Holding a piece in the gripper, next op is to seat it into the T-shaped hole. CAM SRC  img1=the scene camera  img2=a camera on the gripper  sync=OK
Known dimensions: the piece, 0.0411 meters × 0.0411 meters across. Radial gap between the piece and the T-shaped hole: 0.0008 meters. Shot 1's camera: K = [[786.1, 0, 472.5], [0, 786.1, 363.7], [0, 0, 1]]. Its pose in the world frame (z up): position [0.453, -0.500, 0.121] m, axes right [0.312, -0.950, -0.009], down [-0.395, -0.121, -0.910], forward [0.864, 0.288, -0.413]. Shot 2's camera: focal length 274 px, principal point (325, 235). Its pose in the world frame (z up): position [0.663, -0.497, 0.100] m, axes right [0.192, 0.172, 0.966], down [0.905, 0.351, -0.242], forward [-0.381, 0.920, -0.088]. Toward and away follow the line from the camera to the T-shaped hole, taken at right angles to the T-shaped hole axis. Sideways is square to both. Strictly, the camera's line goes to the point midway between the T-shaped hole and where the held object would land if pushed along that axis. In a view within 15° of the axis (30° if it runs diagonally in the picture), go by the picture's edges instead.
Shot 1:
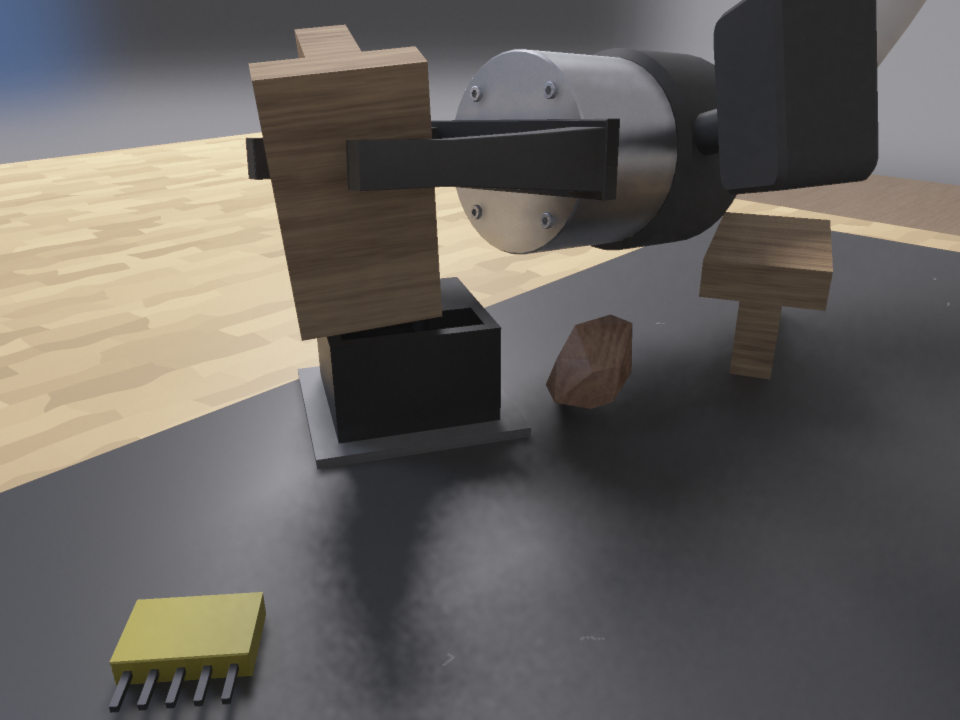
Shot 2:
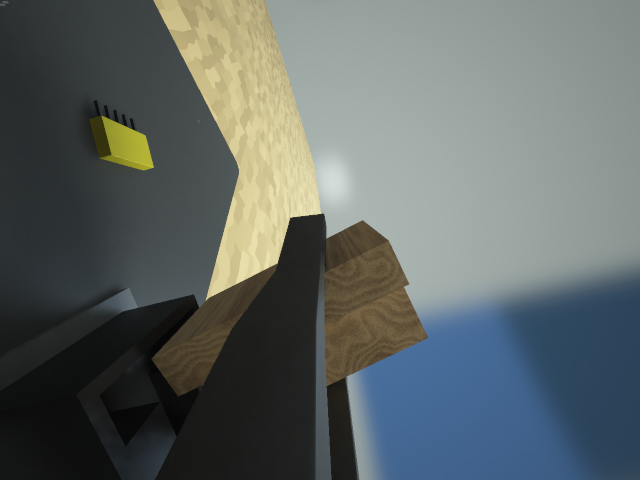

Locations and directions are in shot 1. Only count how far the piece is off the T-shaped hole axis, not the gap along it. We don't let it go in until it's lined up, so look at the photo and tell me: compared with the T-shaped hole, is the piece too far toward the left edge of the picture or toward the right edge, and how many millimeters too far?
Toward the left edge, 11.8 mm
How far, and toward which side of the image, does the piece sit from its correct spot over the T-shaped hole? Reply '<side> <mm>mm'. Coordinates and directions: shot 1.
left 11.8mm
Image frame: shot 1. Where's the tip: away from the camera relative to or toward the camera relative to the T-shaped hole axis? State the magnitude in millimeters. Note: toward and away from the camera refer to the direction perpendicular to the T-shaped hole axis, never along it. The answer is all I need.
toward, 1.9 mm
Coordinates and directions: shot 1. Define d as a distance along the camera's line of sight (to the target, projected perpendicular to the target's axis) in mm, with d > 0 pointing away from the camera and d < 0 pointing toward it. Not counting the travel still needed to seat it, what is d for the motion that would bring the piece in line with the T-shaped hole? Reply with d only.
1.9
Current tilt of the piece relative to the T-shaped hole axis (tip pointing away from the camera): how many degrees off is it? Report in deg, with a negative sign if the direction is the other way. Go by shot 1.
13
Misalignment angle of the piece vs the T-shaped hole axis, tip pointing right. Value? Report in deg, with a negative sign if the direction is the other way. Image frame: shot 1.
2
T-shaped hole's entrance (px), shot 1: (400, 308)
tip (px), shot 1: (361, 292)
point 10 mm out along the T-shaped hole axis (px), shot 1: (399, 277)
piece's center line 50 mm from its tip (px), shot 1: (341, 135)
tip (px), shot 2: (216, 368)
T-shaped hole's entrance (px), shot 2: (182, 397)
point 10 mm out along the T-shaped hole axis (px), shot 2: (211, 391)
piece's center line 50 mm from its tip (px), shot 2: (339, 308)
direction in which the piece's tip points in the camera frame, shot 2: [-0.89, 0.45, 0.05]
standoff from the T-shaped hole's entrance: 6.5 mm
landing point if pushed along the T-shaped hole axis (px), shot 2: (200, 371)
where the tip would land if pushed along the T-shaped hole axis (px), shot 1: (363, 312)
